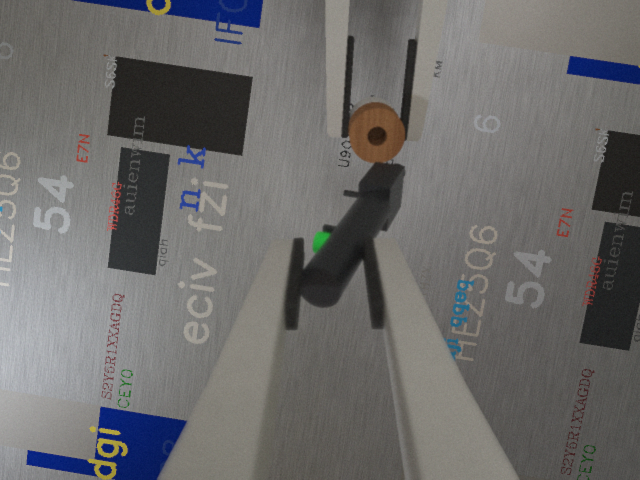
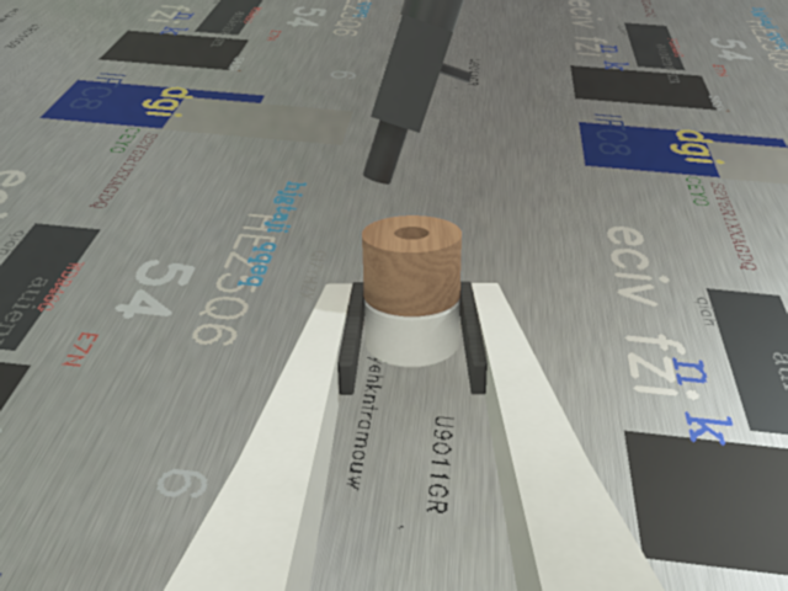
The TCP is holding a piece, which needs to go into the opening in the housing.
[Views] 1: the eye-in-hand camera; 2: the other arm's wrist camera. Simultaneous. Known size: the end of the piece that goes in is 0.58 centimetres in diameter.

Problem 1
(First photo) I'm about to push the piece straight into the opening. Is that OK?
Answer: No. Swing the piece's rear end 19° right and 5° toward the top of the picture, pivoting on its tip. Move the piece 6 mm left and 10 mm toward the top of the picture. Then guide it straight in.
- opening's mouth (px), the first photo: (377, 136)
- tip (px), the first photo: (397, 171)
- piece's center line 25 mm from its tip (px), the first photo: (377, 200)
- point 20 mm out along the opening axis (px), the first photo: (382, 150)
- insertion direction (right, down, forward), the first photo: [0.01, -0.38, 0.93]
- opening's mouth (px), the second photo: (411, 232)
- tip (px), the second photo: (376, 179)
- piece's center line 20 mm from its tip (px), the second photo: (409, 77)
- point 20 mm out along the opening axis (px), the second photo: (411, 125)
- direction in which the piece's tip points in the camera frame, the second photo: [-0.31, 0.89, 0.32]
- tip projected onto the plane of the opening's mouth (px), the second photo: (377, 215)
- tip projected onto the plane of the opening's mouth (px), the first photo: (394, 165)
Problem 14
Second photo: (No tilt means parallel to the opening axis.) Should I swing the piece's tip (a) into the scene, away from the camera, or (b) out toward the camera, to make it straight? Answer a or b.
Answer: a
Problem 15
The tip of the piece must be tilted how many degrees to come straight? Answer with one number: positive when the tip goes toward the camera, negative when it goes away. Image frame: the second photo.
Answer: -6°
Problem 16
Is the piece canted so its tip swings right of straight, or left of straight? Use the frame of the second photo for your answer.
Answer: Left
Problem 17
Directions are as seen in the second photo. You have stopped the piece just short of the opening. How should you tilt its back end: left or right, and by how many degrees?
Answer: Left, 19°
